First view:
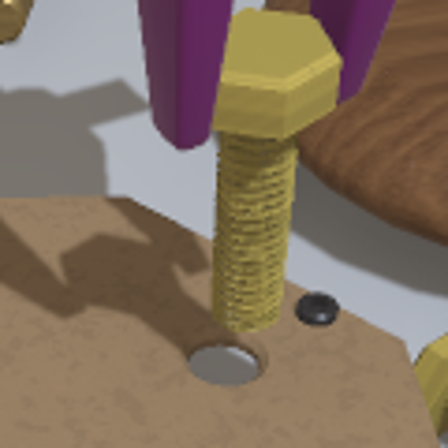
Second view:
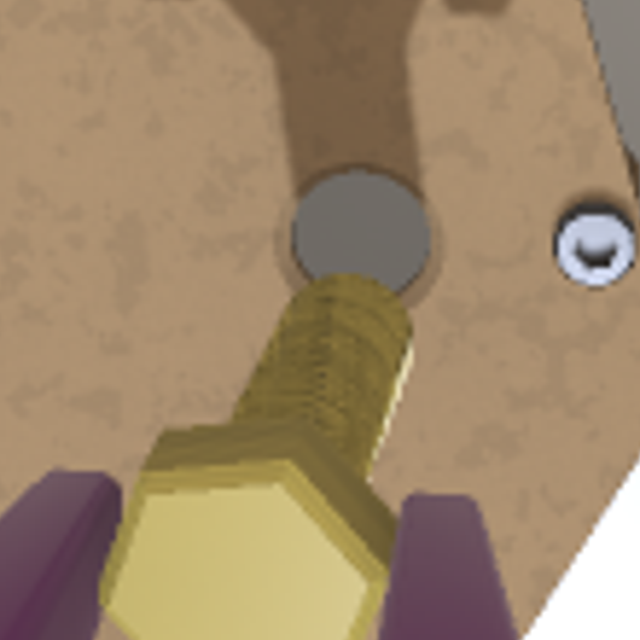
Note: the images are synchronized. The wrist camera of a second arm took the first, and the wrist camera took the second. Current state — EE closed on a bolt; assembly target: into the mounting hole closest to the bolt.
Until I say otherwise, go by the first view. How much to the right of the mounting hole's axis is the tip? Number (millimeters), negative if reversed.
+2.1
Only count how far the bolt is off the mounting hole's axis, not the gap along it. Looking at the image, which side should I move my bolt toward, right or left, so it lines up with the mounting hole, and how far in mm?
Left, 2.1 mm
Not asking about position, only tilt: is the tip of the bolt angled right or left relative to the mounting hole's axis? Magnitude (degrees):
right, 3°
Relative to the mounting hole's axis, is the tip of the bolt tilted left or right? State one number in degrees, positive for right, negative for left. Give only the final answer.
+3
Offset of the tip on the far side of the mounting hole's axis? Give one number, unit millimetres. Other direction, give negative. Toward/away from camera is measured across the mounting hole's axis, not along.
-2.2
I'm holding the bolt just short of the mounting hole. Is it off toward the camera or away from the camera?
It's off toward the camera.
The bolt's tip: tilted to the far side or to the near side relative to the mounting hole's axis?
far side
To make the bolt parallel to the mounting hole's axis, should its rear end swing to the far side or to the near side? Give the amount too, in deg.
far side, 3°
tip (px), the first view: (245, 310)
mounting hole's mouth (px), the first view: (224, 356)
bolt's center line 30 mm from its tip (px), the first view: (259, 118)
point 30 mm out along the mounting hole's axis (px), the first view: (249, 176)
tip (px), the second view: (348, 333)
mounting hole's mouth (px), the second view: (359, 244)
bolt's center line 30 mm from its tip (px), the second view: (269, 519)
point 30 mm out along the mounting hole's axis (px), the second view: (319, 408)
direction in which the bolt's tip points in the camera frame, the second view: [0.02, -0.38, 0.92]
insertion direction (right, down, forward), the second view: [-0.05, -0.39, 0.92]
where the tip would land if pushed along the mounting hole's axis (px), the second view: (360, 281)
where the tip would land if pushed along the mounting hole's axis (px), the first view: (237, 367)
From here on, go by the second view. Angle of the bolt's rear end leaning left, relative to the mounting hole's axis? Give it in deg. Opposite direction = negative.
+4
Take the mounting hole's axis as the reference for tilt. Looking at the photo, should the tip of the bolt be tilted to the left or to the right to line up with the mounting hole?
To the left.
